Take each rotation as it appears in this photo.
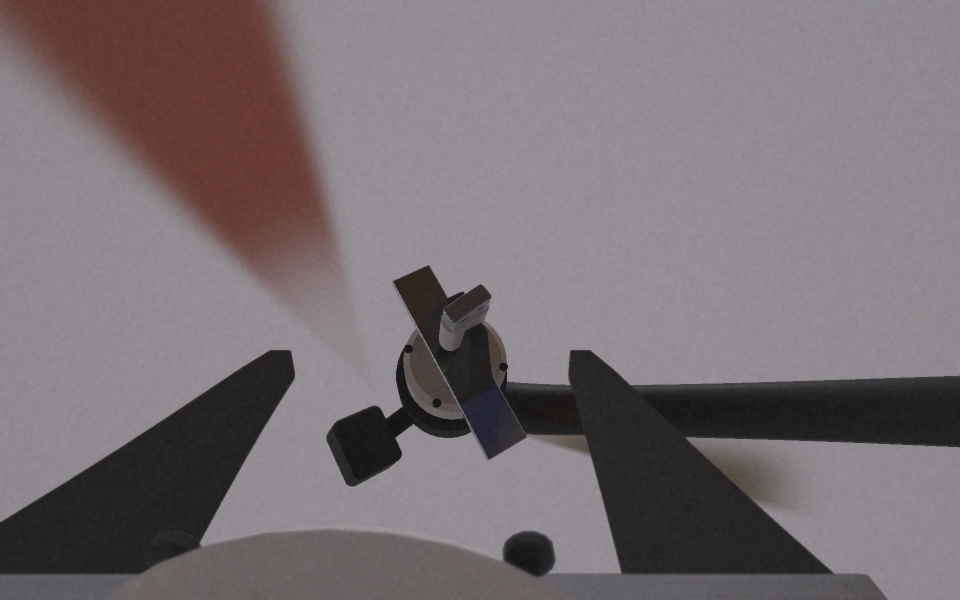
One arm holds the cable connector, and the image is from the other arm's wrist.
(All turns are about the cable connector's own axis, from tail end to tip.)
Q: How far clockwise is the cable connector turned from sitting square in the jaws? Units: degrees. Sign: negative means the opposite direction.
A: -9
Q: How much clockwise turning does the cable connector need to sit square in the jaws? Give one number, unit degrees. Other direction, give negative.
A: 9
